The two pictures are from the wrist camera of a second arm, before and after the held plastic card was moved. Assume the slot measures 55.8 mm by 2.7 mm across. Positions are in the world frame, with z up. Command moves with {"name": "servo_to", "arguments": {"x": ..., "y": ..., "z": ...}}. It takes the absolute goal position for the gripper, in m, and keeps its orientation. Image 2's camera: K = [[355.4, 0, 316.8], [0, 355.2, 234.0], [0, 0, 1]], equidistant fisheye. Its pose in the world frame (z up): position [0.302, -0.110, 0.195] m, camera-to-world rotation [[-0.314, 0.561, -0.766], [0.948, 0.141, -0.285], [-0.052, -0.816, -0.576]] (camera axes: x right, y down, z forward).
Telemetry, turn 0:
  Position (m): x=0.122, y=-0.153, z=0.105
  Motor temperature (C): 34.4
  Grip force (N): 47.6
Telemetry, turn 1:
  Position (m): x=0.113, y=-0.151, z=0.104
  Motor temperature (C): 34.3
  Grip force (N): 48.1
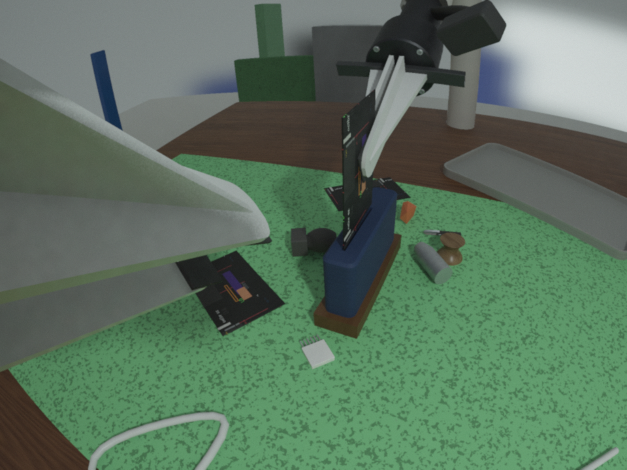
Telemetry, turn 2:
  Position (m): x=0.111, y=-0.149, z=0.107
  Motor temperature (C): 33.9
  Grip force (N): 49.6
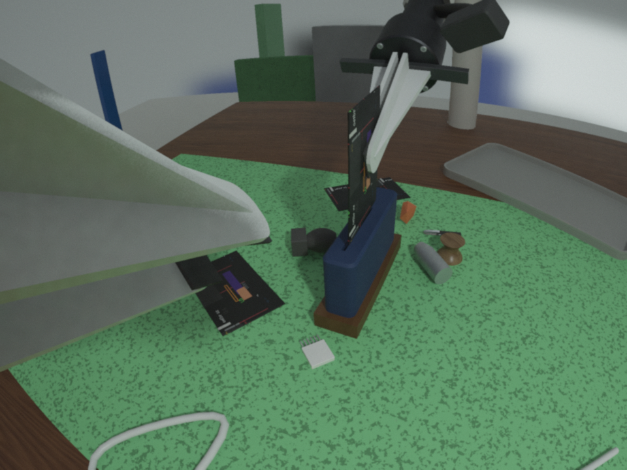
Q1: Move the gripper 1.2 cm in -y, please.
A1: {"name": "servo_to", "arguments": {"x": 0.111, "y": -0.161, "z": 0.107}}
